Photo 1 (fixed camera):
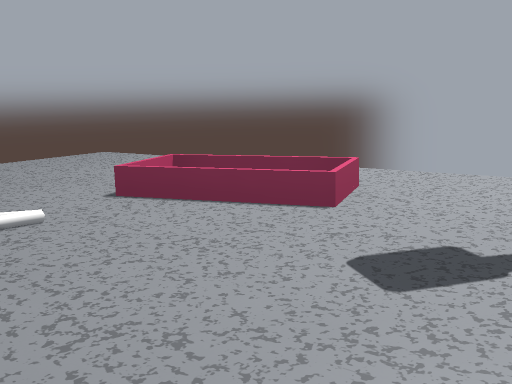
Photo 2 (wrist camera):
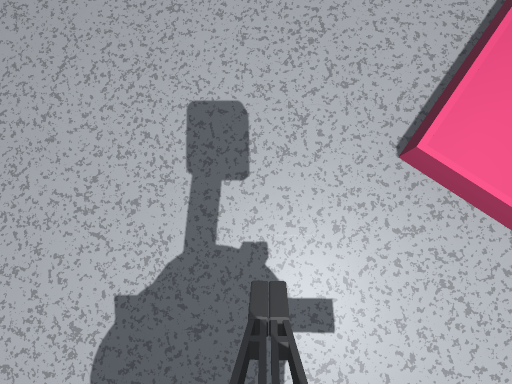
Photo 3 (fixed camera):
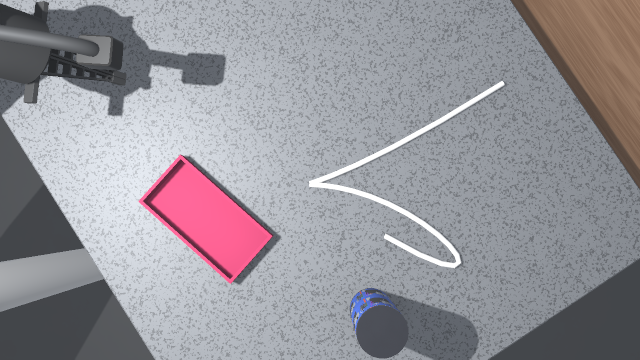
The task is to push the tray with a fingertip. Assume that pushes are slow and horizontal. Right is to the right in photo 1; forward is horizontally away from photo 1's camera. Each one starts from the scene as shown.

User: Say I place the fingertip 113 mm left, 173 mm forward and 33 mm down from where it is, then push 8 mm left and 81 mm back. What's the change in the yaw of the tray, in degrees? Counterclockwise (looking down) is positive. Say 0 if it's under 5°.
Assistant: -38

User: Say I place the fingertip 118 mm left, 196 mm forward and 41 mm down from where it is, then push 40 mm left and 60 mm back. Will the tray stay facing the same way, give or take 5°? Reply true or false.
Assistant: false

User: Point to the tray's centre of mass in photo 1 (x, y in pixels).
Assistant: [239, 181]

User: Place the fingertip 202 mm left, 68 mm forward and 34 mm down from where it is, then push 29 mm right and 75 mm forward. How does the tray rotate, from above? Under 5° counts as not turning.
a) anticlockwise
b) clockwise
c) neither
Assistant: b

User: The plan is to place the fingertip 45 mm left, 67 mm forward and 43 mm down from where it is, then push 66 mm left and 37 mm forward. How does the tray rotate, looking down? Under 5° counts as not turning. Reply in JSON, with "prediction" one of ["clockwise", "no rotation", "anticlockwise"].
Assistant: {"prediction": "no rotation"}

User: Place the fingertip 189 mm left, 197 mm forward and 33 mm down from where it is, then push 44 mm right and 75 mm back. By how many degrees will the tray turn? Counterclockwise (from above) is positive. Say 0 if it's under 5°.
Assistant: 15

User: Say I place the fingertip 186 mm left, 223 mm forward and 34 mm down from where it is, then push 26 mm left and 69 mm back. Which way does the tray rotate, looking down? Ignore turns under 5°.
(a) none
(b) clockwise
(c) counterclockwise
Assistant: c

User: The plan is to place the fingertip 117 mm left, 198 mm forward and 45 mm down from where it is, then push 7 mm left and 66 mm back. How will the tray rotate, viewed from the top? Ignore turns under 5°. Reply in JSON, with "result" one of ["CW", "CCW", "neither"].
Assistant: {"result": "CW"}

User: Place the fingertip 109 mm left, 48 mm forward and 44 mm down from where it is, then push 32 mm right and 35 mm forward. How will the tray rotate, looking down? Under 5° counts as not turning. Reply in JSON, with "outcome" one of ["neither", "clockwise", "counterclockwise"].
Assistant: {"outcome": "counterclockwise"}
